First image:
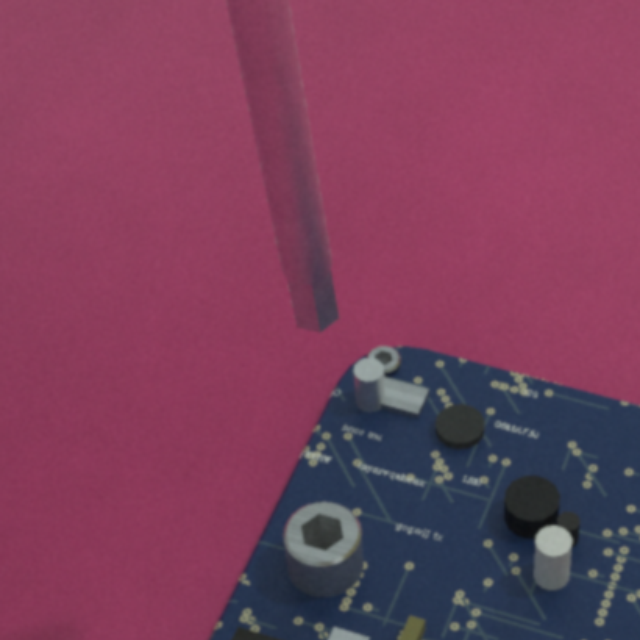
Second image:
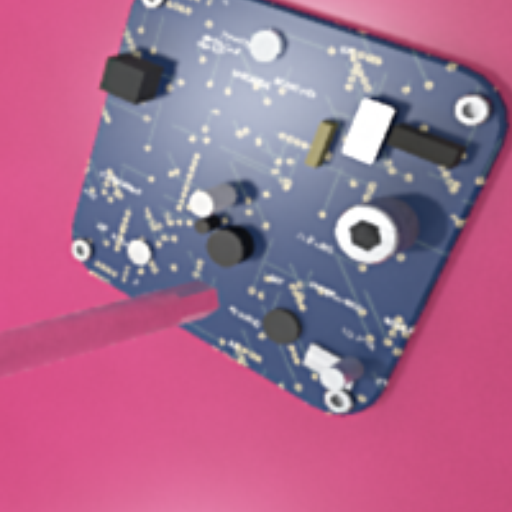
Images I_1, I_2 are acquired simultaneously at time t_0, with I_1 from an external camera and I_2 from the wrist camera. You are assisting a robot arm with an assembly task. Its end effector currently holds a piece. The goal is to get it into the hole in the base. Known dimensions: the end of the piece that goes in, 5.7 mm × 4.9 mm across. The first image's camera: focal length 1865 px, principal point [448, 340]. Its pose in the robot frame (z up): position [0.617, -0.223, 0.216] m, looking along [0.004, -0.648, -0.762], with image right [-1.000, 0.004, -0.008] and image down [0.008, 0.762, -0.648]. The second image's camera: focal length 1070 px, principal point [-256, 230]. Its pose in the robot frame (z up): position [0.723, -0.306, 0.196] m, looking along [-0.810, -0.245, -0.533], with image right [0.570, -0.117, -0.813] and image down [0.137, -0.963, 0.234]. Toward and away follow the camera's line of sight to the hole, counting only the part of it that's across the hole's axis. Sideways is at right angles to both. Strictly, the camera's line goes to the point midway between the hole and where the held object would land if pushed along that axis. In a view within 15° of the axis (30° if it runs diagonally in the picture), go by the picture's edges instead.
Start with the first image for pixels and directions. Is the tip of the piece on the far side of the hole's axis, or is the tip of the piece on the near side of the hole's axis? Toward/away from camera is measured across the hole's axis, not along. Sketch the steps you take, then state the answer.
The first image: leading end at [316, 314], hole at [322, 531]
The second image: leading end at [203, 298], hole at [365, 235]
Let g be the gap along the axis, d the offset away from the first image's camera, and s the offset to the right in the first image
s ≈ 1.9 mm
In the first image it looks 24.6 mm out along the axis: 0.57 g + 0.82 d - 0.01 s = 24.6
In the second image it looks -1.7 mm across the axis (down is positive): 0.89 d - 0.45 s = -1.7
Solving: g = 44.6 mm, d = -0.9 mm
Answer: Near side
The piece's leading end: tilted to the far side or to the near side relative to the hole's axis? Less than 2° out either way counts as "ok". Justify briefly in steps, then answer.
If it were straight, the piece would be seen about 41° from end-on
It's seen about 34° from end-on
Its tail end leans 41 - 34 = 7° to the near side, so its leading end points to the far side
Answer: Far side
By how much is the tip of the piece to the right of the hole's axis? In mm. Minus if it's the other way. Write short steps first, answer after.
Leading end at [316, 314], hole at [322, 531]
Gap along the axis ≈ 44.6 mm
Pushed straight in, it lands at [337, 536]
Its miss has a component of 14.3 px right
Scale that way ≈ 7.55 px/mm
Offset = 14.3 / 7.55 = 1.9 mm
Answer: 1.9
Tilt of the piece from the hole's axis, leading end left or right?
Right
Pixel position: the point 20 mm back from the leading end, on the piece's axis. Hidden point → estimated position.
[296, 208]
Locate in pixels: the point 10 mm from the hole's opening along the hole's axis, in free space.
[317, 487]
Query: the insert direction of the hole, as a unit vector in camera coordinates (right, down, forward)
[0.01, 0.65, 0.76]
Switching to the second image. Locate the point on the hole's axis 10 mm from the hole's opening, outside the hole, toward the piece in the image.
[334, 249]
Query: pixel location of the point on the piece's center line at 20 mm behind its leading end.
[125, 319]
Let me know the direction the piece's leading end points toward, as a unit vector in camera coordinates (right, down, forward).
[0.80, -0.11, 0.59]
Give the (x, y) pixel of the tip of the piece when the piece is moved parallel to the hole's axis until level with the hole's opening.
[353, 229]
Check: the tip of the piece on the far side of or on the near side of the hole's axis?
Far side
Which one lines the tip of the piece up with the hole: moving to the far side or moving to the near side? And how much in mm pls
1.3 mm to the near side
